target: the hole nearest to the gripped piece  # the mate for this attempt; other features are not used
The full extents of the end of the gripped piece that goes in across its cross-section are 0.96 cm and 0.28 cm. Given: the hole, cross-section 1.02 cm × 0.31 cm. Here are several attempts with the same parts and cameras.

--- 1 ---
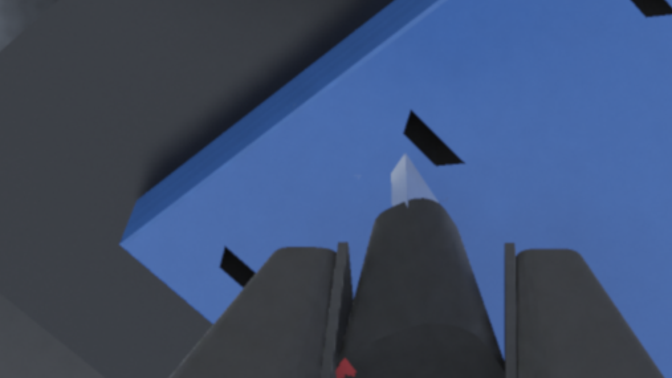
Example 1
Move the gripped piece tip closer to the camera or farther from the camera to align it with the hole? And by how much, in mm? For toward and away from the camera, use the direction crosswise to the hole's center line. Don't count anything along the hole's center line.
farther, 1.4 mm
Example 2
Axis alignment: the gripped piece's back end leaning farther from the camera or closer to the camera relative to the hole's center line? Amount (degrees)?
farther, 4°
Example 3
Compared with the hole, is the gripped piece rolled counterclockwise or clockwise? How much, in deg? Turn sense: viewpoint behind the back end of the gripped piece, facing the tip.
clockwise, 14°
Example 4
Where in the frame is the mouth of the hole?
(428, 143)
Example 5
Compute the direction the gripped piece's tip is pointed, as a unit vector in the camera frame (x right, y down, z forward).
[-0.04, -0.54, 0.84]

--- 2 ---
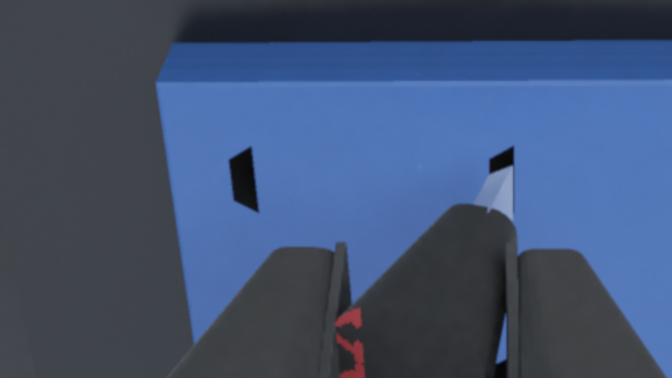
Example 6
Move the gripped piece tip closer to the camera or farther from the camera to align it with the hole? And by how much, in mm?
farther, 5.2 mm
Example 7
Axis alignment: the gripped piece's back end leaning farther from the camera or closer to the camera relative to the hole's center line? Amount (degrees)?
0°
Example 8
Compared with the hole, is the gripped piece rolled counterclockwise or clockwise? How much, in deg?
0°
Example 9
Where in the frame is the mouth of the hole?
(501, 180)
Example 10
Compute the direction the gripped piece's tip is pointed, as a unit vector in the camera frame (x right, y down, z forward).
[0.33, -0.46, 0.82]

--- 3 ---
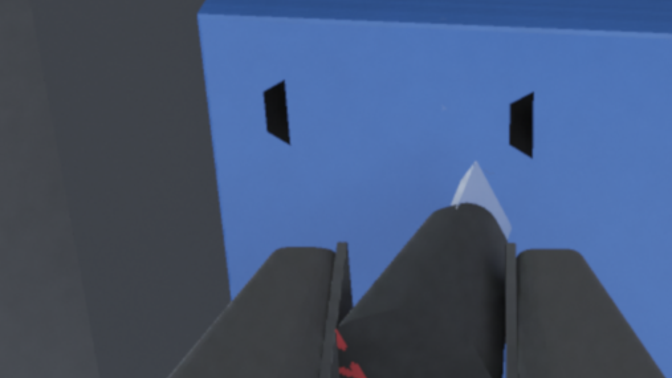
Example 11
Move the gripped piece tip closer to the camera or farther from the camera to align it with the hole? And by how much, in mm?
farther, 2.0 mm
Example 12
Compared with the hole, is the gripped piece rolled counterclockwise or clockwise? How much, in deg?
counterclockwise, 26°
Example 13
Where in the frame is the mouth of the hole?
(521, 125)
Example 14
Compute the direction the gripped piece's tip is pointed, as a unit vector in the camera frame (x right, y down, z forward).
[0.25, -0.47, 0.85]

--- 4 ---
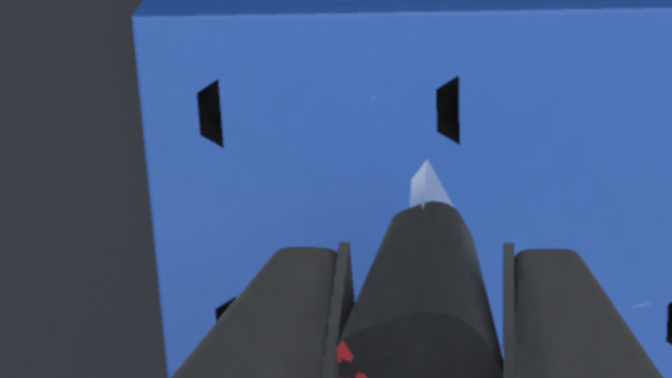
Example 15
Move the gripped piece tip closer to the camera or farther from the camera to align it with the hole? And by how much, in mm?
farther, 1.0 mm
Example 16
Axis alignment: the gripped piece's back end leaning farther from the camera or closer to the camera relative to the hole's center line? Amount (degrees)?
farther, 9°
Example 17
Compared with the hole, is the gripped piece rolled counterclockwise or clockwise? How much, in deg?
counterclockwise, 24°
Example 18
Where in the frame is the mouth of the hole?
(447, 110)
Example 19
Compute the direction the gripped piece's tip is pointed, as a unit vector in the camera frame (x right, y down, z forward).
[0.05, -0.48, 0.88]

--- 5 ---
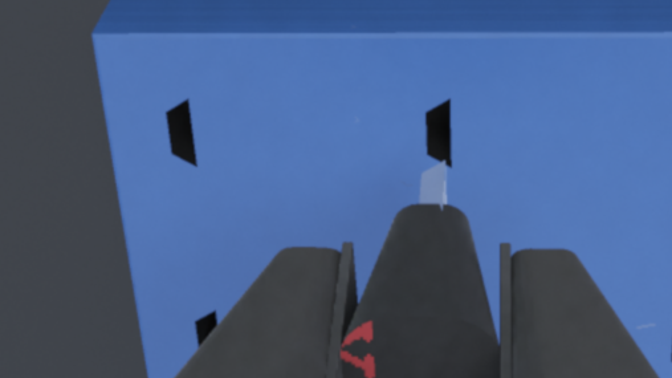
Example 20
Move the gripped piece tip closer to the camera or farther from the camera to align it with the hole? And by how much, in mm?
0.0 mm
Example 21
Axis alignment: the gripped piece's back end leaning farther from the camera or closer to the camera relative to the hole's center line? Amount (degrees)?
0°
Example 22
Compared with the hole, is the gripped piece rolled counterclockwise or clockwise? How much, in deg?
0°
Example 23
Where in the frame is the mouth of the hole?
(438, 133)
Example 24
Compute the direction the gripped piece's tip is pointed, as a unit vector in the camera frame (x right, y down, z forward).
[0.05, -0.48, 0.88]

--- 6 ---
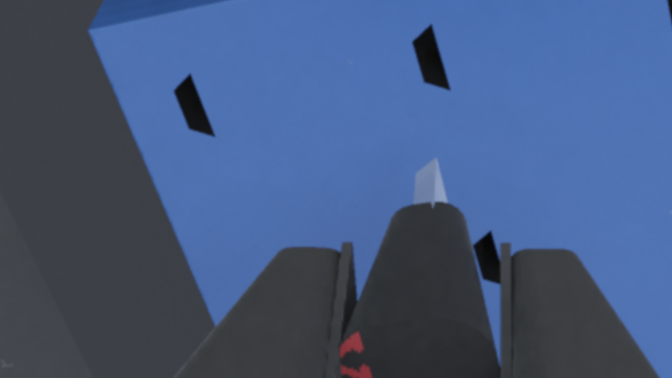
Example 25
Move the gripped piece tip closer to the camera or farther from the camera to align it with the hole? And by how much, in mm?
closer, 4.5 mm
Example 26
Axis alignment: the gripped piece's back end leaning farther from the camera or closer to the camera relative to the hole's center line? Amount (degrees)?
0°
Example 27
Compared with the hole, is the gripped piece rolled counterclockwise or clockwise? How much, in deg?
clockwise, 3°
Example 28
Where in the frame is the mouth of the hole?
(429, 60)
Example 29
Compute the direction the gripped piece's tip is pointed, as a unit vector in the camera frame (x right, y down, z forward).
[0.04, -0.50, 0.87]

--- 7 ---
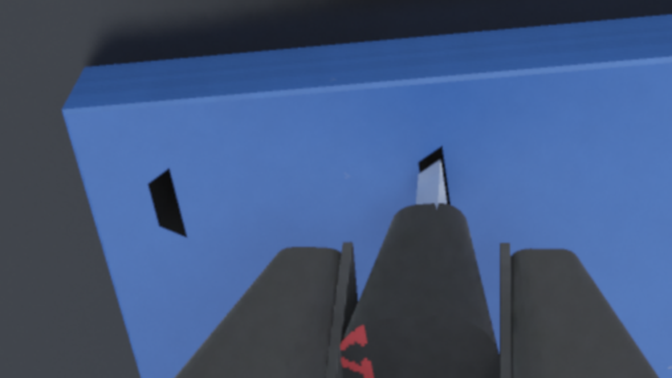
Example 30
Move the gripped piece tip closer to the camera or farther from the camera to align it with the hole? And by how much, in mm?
0.0 mm
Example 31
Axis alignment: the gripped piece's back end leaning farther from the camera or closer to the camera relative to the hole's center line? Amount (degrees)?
0°
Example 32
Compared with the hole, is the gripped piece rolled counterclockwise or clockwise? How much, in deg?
0°
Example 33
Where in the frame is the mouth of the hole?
(434, 183)
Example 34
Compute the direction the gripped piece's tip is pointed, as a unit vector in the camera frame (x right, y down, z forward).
[0.04, -0.48, 0.88]
